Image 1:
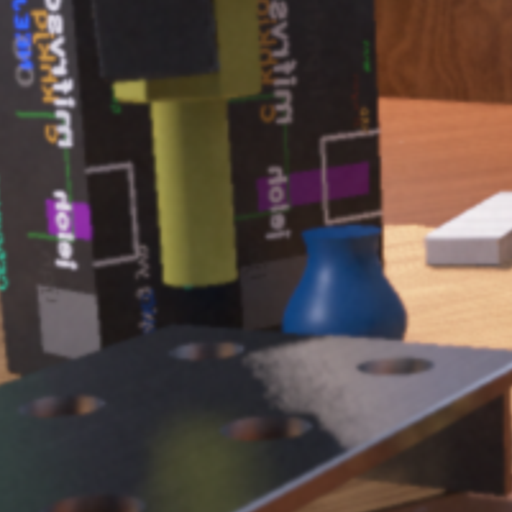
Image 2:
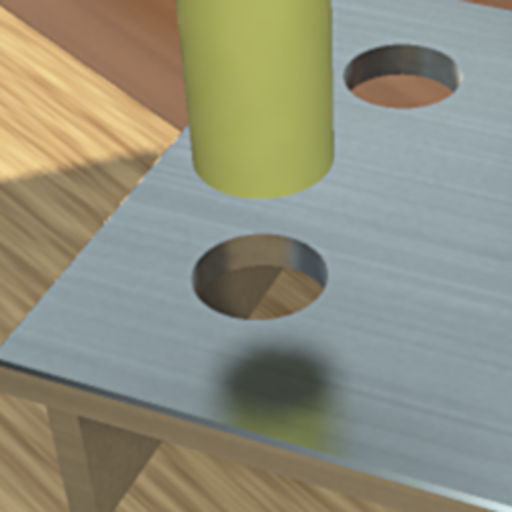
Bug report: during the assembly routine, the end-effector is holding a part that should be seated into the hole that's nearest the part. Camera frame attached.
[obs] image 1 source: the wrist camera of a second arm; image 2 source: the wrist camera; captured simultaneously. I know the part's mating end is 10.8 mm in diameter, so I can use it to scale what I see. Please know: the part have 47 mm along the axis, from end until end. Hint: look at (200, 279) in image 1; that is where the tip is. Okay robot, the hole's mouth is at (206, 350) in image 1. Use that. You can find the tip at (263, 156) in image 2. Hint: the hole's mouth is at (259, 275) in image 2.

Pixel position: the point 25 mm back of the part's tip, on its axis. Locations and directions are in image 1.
(189, 110)
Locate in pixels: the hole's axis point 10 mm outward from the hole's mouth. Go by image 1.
(202, 286)
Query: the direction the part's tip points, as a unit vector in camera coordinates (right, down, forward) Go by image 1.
[0.05, 0.97, 0.24]
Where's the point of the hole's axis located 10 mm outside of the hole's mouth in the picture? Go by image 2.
(252, 170)
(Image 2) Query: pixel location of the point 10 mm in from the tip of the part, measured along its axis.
(256, 33)
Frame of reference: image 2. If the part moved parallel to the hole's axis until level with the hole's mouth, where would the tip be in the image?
(270, 275)
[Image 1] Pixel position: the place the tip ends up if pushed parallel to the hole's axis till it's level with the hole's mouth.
(205, 352)
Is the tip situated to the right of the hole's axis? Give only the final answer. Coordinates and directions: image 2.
Yes
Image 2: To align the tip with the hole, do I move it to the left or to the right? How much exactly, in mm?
Left, 0.9 mm
